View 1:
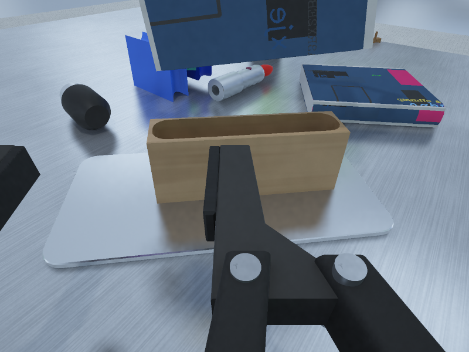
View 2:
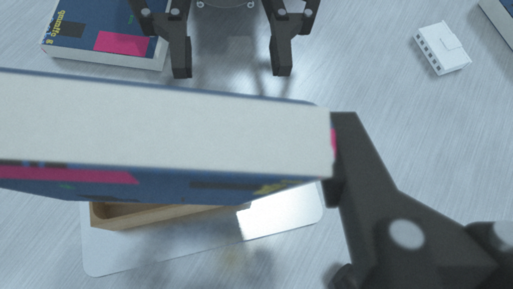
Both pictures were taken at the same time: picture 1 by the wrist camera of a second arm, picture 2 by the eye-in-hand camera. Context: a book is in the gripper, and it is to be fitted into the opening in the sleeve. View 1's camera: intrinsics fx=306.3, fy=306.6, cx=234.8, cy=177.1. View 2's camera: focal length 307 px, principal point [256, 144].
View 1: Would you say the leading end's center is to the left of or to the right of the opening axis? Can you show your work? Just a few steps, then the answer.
Leading end at [258, 56], opening at [248, 124]
Gap along the axis ≈ 26.9 mm
Pushed straight in, it lands at [253, 120]
Its miss has a component of 4.9 px right
Scale that way ≈ 2.34 px/mm
Offset = 4.9 / 2.34 = 2.1 mm
=> Right
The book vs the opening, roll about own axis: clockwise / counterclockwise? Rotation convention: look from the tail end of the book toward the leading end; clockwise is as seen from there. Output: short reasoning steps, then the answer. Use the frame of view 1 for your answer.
Across its leading end, its midline runs from [159, 67] to [366, 44]
Matched to the opening, that would run from [154, 72] to [357, 40]
So it's rolled about 14° clockwise
=> Clockwise
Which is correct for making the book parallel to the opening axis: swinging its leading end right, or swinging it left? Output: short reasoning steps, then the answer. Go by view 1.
Leading end at [258, 56]
10 mm back along its center line: [255, 27]
If it were straight, that would be at [259, 27]
The difference has a component of 4.2 px left
At about 2.78 px/mm, that's 4.2 / 2.78 = 1.5 mm
Its tail end leans asin(1.5 / 10) = 9° that way, so its leading end points right
=> Left
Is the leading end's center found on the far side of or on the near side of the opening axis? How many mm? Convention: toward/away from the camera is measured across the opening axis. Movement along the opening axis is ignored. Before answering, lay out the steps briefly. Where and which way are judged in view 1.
View 1: leading end at [258, 56], opening at [248, 124]
View 2: leading end at [157, 184], opening at [174, 187]
Let g be the gap along the axis, d the offset away from view 1's camera, and s the offset to the right in view 1
s ≈ 2.1 mm
In view 1 it looks 25.7 mm out along the axis: 0.88 g + 0.47 d = 25.7
In view 2 it looks 5.7 mm out along the axis: 0.27 g - 0.71 d + 0.65 s = 5.7
Solving: g = 27.0 mm, d = 4.2 mm
=> 4.2 mm to the far side
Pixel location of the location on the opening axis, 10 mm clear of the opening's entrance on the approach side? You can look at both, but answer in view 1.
[249, 102]
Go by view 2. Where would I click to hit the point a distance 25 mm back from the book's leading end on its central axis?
[151, 175]
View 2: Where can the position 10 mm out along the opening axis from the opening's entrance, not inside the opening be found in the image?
[170, 183]
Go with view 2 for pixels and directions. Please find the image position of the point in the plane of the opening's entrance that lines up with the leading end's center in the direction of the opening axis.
[169, 195]
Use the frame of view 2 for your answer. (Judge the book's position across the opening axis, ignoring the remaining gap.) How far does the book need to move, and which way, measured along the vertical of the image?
4.1 mm toward the top
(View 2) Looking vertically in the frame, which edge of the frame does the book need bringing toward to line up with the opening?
The top edge
